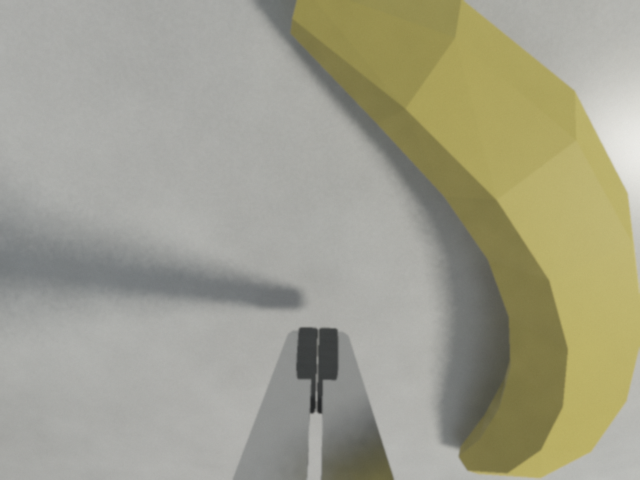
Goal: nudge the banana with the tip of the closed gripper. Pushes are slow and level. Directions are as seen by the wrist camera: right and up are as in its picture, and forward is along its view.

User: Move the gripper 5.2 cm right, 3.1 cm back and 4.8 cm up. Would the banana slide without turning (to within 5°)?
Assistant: No

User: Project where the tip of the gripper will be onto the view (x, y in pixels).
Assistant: [570, 140]

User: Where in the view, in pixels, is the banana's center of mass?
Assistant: [531, 307]
